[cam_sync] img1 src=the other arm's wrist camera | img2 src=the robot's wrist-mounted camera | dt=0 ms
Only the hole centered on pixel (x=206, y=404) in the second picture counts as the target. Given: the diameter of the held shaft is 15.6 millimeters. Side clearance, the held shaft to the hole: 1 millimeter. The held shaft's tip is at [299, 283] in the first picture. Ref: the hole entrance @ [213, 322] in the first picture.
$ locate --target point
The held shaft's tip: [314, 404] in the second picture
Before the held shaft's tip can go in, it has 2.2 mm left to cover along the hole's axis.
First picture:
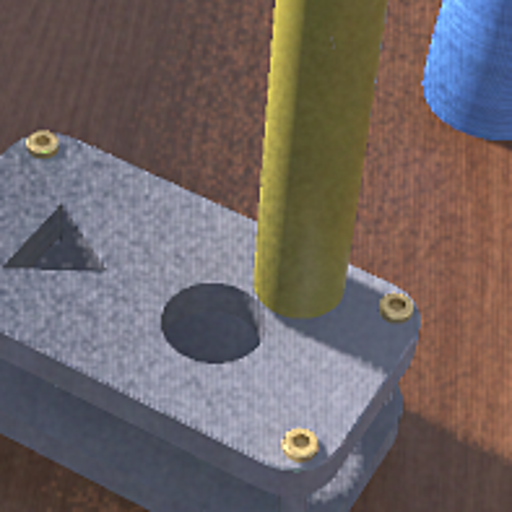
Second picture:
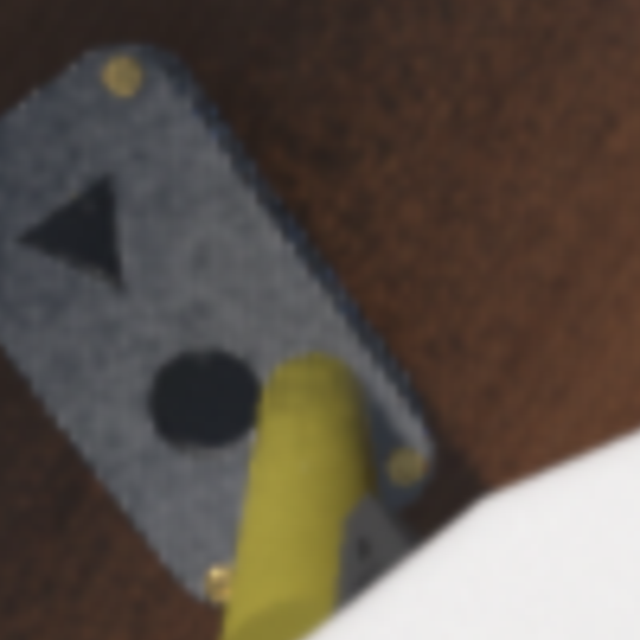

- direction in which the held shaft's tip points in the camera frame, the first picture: [-0.07, 0.58, 0.81]
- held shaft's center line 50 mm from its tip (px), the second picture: [312, 511]
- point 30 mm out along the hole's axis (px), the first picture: [220, 194]
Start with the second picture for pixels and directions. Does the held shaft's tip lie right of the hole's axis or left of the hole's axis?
right
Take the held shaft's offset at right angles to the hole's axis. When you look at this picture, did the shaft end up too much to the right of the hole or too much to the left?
right
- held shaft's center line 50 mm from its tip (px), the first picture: [325, 50]
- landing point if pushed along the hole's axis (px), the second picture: [314, 400]
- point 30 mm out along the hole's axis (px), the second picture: [188, 461]
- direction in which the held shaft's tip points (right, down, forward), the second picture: [0.00, 0.02, 1.00]
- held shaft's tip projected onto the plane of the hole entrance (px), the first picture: [298, 292]
